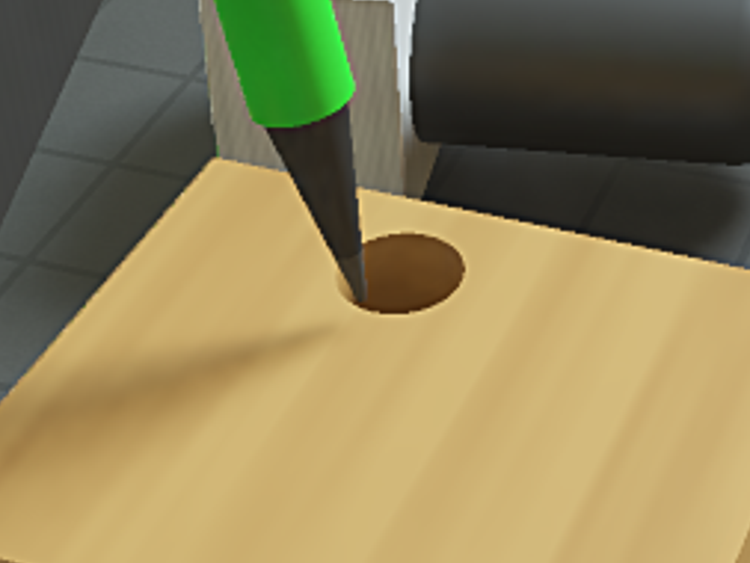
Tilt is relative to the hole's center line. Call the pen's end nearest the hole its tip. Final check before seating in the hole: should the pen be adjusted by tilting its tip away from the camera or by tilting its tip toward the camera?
It should be adjusted by tilting its tip 5.9° away from the camera.
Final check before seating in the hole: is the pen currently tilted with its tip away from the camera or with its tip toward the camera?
It is tilted with its tip 5.9° toward the camera.
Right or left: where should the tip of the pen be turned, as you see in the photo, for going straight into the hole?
left
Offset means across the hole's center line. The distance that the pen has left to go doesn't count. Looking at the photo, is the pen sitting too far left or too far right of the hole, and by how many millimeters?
Too far left, 3.7 mm
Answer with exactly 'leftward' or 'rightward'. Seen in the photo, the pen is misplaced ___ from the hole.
leftward
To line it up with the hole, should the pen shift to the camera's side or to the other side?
the other side
